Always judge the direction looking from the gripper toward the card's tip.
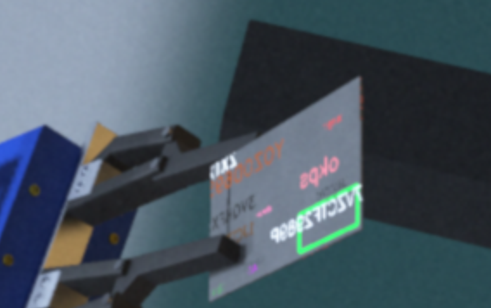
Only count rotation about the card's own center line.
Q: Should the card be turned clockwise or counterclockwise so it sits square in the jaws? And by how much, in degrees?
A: 15.3° counterclockwise
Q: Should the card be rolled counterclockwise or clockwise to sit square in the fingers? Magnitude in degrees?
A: 15.3° counterclockwise
